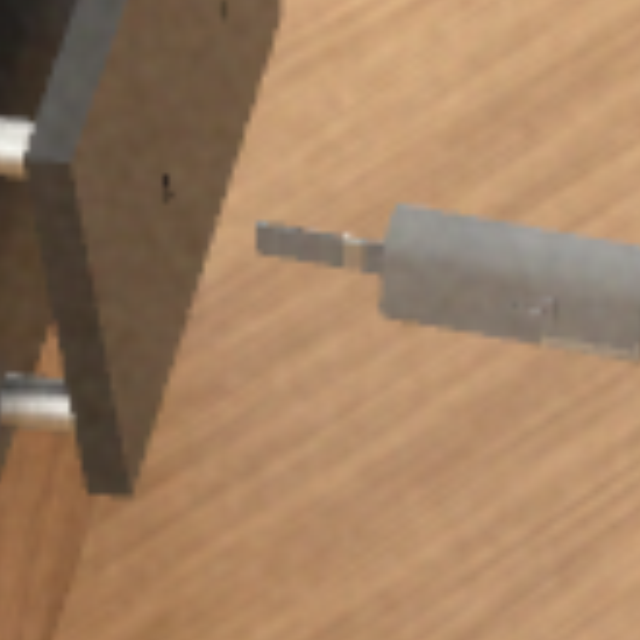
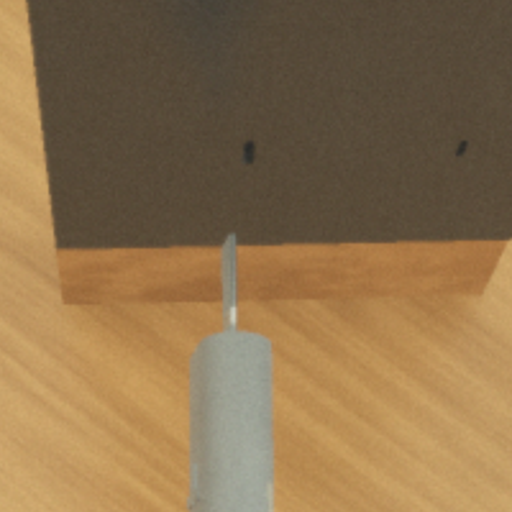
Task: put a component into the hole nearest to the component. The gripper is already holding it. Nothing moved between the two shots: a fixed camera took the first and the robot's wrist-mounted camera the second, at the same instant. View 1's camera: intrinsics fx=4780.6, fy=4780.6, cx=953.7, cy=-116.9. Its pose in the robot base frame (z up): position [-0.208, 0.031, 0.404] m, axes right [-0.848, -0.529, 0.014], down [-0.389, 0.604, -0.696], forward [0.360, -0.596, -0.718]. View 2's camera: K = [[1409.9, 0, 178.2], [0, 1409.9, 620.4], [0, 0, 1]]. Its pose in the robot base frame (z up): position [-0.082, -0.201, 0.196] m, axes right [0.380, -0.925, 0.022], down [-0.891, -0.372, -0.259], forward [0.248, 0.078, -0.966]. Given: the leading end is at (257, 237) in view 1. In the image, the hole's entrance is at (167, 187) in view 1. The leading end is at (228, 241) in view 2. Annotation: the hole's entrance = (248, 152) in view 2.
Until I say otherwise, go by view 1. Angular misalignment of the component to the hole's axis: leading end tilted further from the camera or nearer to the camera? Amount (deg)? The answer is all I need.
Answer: 1° nearer
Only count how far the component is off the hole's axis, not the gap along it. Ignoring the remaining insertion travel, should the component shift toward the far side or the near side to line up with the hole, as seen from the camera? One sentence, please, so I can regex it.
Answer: It should shift toward the near side.
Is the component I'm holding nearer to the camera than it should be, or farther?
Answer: It's farther than it should be.
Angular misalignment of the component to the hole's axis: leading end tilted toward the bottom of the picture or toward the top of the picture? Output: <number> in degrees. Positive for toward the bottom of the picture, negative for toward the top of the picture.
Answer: -4
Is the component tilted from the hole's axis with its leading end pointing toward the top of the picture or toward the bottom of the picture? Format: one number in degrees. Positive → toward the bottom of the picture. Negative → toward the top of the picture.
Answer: -4
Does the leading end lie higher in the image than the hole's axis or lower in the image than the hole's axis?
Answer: lower
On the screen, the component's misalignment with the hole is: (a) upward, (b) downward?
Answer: (b) downward
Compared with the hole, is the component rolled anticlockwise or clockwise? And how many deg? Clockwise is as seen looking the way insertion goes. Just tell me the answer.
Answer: 11° clockwise
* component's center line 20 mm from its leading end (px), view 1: (468, 274)
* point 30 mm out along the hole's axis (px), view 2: (264, 416)
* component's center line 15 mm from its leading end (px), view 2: (229, 375)
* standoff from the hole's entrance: 0.0088 m
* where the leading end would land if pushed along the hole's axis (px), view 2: (225, 168)
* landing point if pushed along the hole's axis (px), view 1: (163, 226)
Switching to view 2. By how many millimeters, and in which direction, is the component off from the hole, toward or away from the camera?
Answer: 2.5 mm away from the camera
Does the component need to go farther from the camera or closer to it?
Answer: Closer to the camera, by 2.5 mm.
